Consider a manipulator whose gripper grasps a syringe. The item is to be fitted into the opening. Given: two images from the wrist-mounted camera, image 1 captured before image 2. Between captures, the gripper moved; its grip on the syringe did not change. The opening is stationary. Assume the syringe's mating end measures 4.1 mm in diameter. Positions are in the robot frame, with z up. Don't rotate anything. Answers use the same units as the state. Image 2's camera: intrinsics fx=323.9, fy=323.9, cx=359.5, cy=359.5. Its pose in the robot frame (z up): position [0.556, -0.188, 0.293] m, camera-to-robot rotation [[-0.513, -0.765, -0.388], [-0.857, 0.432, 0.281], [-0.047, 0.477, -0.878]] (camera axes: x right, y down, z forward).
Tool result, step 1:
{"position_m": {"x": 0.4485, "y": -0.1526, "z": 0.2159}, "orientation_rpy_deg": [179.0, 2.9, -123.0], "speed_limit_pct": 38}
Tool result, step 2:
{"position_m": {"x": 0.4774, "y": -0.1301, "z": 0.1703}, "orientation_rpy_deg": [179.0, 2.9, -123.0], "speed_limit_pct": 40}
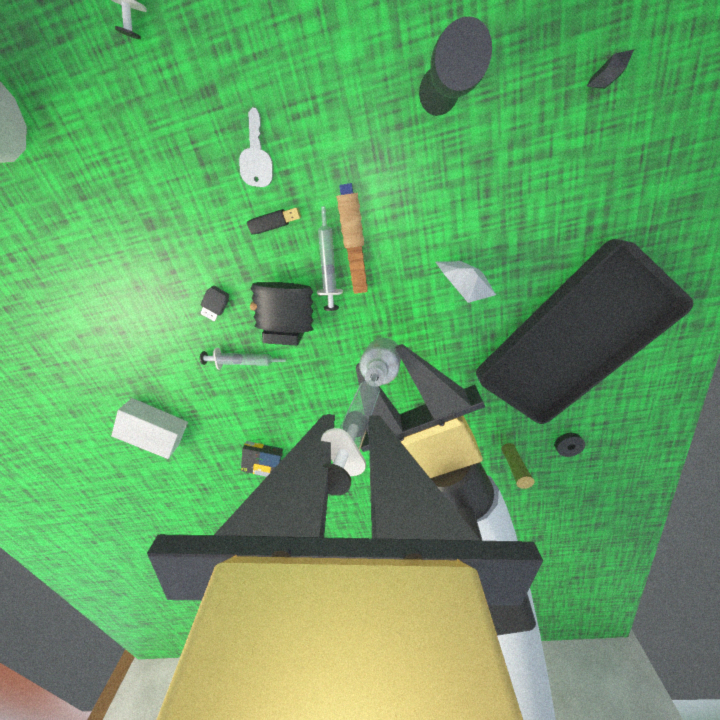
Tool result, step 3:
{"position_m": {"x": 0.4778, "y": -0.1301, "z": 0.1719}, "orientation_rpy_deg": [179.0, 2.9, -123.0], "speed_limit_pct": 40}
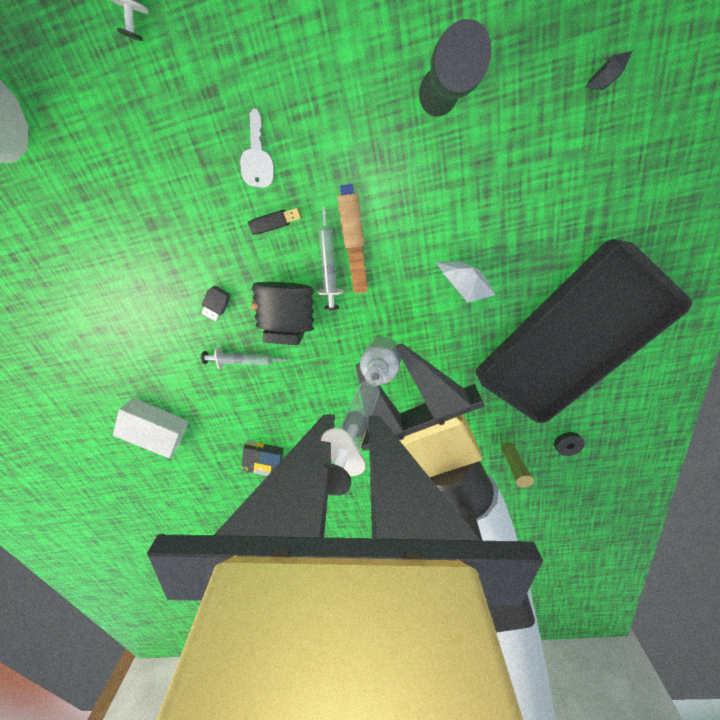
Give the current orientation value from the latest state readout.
[179.0, 2.9, -123.0]

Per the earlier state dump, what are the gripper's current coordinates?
{"x": 0.4778, "y": -0.1301, "z": 0.1719}

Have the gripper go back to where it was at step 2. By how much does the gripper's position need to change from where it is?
{"x": -0.0004, "y": 0.0000, "z": -0.0016}
